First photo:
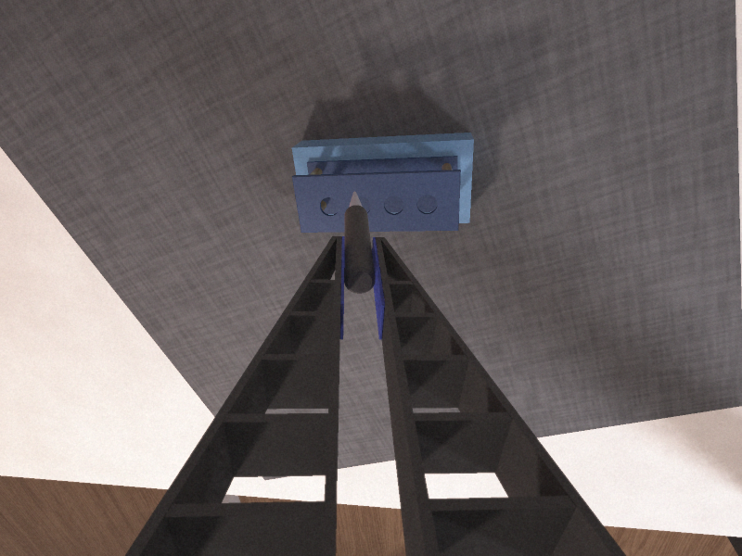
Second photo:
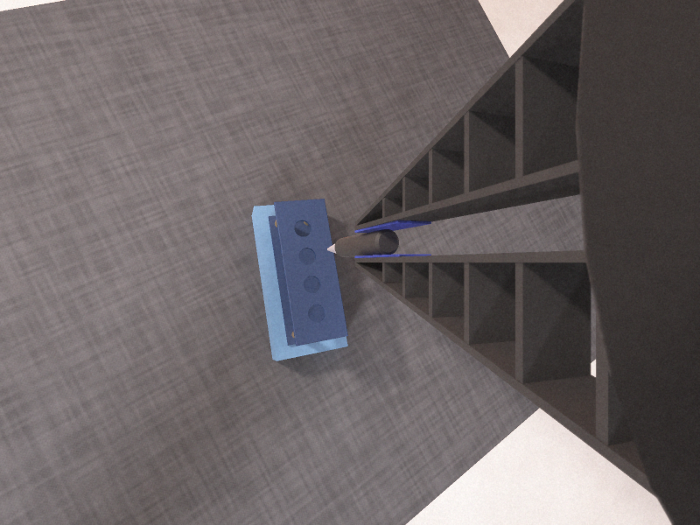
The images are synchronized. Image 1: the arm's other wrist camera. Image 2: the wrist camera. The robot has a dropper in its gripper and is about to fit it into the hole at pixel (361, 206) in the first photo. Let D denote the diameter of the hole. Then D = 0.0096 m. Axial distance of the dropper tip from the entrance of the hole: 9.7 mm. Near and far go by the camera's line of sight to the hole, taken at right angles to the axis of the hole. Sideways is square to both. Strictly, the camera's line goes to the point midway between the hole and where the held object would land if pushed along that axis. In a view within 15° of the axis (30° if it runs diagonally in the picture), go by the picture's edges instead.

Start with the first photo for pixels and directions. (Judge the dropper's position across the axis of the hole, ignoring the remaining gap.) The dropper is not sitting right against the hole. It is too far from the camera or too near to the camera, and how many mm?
Too near to the camera, by 8.1 mm.
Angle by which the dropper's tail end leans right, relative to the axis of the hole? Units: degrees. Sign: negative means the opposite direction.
10
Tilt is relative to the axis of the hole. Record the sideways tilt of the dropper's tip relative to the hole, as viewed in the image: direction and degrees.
Left, 10°
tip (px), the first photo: (354, 193)
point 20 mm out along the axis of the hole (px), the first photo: (354, 221)
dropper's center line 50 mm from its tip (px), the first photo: (357, 239)
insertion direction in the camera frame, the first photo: [0.13, -0.49, 0.86]
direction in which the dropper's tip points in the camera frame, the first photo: [-0.05, -0.51, 0.86]
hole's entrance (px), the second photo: (307, 256)
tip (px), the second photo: (328, 249)
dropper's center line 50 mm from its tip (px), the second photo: (359, 245)
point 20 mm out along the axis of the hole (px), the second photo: (315, 248)
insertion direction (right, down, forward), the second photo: [-0.31, 0.19, 0.93]
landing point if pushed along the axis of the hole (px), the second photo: (324, 253)
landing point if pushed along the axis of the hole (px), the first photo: (358, 186)
